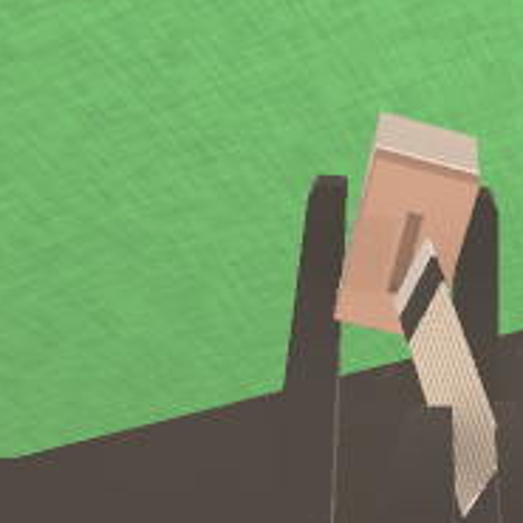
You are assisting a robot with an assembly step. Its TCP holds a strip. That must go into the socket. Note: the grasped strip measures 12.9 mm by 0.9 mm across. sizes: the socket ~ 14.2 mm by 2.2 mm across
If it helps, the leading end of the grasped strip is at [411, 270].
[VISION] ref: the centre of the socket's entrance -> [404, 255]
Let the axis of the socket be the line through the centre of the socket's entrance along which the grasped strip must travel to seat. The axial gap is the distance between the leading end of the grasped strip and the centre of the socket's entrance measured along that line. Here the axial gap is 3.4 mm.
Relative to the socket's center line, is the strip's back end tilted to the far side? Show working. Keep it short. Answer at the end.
Tip at [411, 270]
30 mm back along its center line: [458, 409]
If it were straight, that would be at [406, 366]
The difference has a component of 48.0 px to the far side
At about 6.24 px/mm, that's 48.0 / 6.24 = 7.7 mm
Its back end leans asin(7.7 / 30) = 15° that way, so its tip points to the near side
=> yes
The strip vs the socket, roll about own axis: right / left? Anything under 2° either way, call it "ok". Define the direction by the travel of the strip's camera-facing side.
right
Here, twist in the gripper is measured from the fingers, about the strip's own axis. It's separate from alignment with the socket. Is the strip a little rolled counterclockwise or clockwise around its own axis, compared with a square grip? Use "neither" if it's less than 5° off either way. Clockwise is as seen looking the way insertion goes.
clockwise
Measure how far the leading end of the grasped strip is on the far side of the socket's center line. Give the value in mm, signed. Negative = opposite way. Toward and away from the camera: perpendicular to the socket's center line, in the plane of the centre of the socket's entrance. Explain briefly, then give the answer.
Tip at [411, 270], socket at [404, 255]
Gap along the axis ≈ 3.4 mm
Pushed straight in, it lands at [412, 261]
Its miss has a component of 5.6 px to the far side
Scale that way ≈ 5.75 px/mm
Offset = 5.6 / 5.75 = 1.0 mm
=> 1.0
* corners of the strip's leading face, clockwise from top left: [425, 238], [430, 239], [398, 301], [393, 300]
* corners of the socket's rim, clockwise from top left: [409, 213], [422, 216], [400, 295], [387, 292]
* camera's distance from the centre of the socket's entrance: 19.3 cm
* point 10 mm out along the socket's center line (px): [402, 282]
